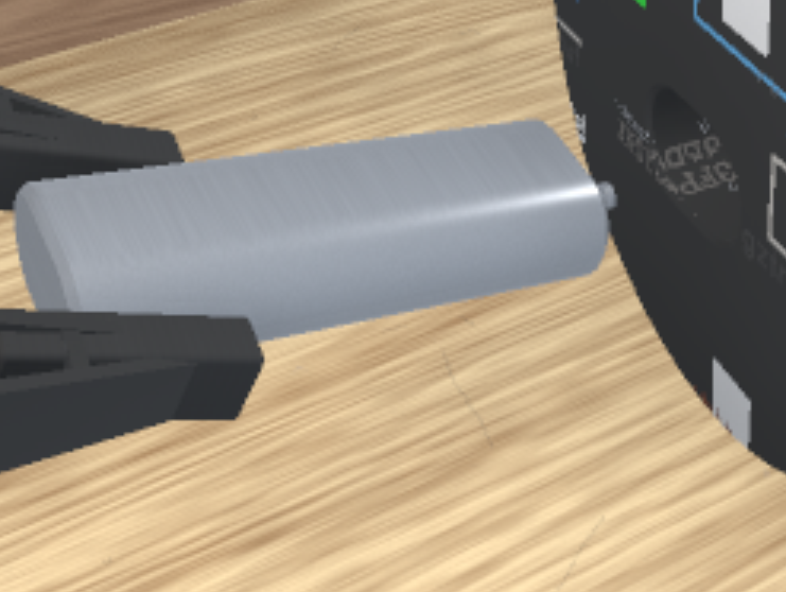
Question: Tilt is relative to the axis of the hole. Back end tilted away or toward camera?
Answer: toward
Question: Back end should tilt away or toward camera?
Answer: away
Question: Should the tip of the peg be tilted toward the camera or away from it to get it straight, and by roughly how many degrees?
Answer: Toward the camera, 13°
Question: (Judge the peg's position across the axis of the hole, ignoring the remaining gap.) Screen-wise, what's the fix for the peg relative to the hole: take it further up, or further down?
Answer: Take it further down on the screen.
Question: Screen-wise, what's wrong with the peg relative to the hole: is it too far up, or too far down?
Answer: It's too far up on the screen.
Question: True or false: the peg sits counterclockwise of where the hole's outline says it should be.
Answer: False.
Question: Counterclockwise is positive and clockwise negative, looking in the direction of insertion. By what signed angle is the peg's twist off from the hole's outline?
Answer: -10°
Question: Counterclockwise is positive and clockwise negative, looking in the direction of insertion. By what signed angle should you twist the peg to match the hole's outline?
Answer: +10°
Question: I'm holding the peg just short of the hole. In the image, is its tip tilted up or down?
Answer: Down
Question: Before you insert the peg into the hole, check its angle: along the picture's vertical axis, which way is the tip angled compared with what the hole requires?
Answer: Down
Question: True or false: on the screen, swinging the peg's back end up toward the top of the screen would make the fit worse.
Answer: True
